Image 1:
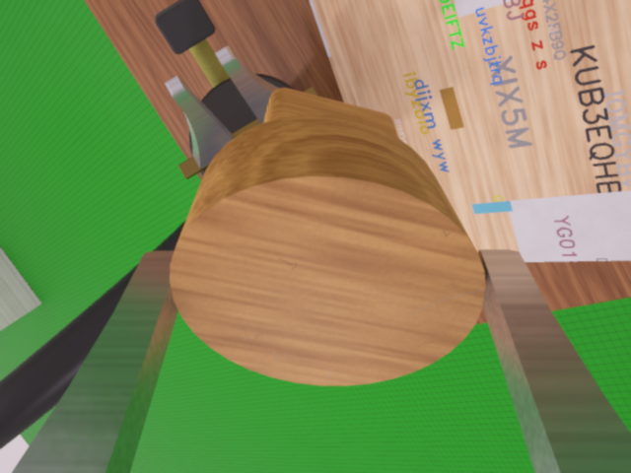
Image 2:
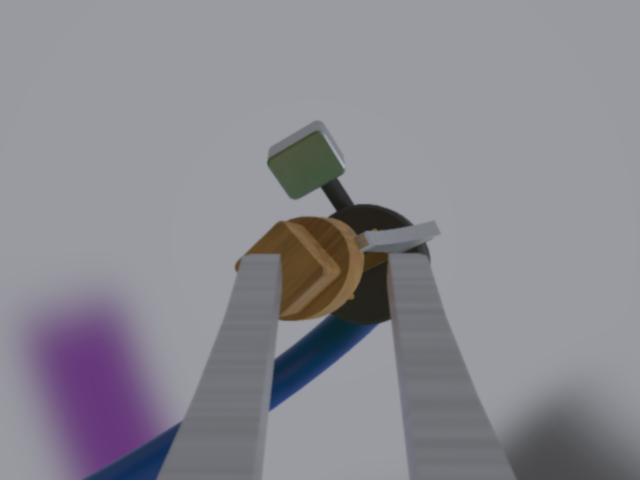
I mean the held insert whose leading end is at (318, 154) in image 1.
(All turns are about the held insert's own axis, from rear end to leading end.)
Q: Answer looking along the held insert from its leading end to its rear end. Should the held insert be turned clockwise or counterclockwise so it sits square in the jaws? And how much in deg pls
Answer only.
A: 17 degrees clockwise
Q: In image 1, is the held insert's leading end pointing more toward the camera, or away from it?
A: away
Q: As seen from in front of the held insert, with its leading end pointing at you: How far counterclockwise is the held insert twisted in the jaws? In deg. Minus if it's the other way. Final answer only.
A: 17
